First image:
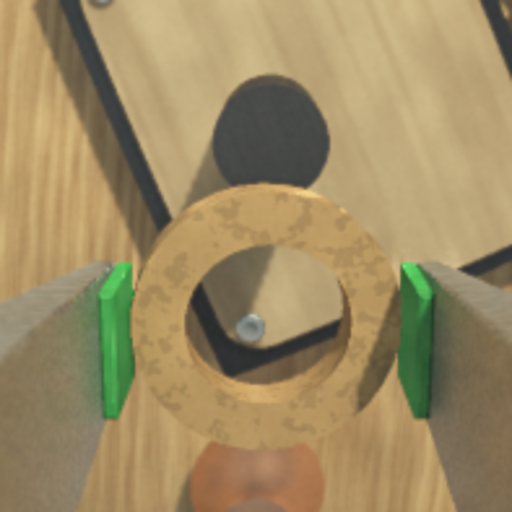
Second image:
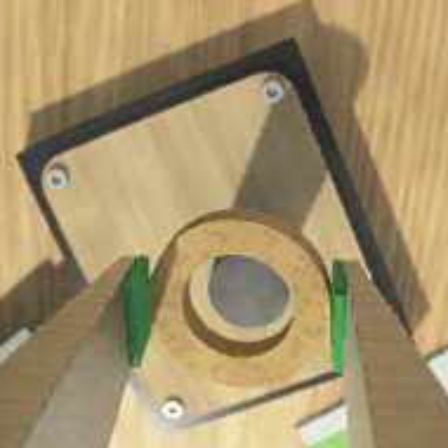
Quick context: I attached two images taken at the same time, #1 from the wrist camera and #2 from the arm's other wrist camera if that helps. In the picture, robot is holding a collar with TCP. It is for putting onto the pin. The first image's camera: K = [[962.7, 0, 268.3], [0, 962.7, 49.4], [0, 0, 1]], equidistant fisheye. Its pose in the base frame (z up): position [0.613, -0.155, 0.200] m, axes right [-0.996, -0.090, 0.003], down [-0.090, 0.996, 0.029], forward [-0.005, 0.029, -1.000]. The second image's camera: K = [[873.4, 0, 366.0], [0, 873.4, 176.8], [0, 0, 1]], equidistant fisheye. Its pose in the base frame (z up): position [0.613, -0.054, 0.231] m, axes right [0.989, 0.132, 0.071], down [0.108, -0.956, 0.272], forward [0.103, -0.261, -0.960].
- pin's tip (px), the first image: [271, 143]
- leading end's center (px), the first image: [263, 310]
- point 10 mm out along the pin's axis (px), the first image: [271, 151]
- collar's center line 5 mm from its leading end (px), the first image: [267, 322]
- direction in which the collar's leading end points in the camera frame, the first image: [-0.10, -0.02, 0.99]
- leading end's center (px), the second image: [243, 292]
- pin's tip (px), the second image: [249, 291]
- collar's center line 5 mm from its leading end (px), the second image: [238, 303]
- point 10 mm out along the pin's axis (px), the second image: [246, 308]
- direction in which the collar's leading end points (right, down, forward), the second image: [0.03, -0.28, 0.96]
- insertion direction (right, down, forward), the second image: [-0.07, -0.27, 0.96]
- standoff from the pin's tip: 0.0393 m
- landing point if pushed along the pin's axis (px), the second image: [253, 224]
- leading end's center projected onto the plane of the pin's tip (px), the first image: [264, 241]

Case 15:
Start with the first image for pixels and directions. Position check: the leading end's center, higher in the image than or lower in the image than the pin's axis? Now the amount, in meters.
lower, 0.0166 m

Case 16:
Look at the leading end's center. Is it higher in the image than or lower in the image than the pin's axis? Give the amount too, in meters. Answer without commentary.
lower, 0.0166 m

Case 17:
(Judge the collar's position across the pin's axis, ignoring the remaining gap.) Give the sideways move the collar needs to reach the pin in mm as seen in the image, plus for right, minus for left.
+1.1 mm

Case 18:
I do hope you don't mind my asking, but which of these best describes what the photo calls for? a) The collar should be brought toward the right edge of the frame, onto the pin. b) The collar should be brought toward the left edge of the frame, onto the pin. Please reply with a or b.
a
